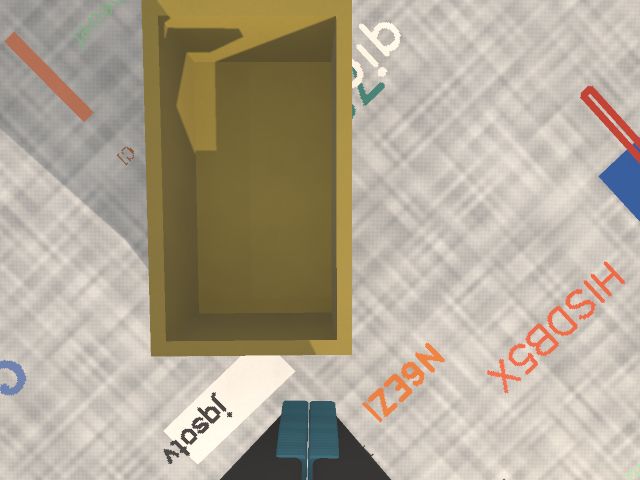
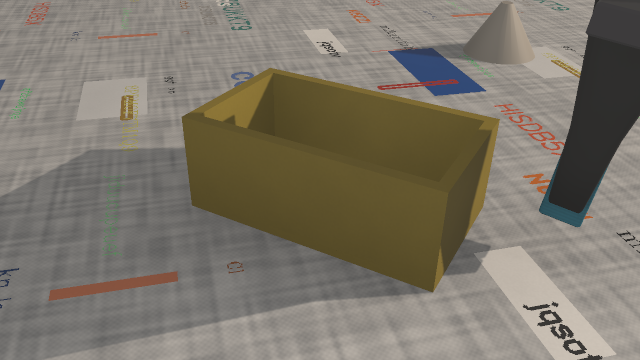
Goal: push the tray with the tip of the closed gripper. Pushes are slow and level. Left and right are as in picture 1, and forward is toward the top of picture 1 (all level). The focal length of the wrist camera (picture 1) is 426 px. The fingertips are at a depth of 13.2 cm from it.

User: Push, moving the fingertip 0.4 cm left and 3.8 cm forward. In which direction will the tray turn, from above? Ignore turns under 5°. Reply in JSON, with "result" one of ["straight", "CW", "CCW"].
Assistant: {"result": "straight"}
